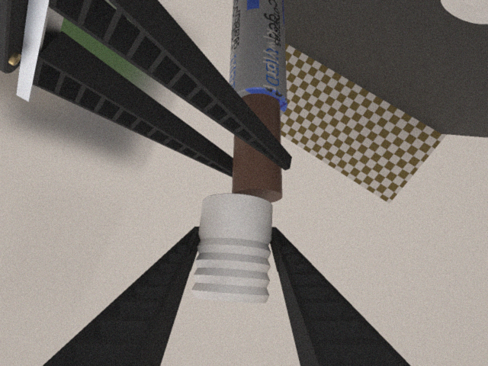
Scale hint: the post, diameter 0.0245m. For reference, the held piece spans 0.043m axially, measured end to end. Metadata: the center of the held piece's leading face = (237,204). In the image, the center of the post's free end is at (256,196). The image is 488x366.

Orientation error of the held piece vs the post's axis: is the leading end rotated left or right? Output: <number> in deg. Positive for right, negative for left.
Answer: 2.8
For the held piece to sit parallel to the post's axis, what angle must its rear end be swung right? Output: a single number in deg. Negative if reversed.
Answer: 2.8
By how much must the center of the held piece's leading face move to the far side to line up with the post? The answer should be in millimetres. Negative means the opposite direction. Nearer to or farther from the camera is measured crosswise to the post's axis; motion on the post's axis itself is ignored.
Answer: -0.5
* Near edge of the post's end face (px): (257,188)
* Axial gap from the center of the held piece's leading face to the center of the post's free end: 3.7 mm
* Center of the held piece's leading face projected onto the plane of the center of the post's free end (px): (237,196)
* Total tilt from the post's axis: 2.8 degrees
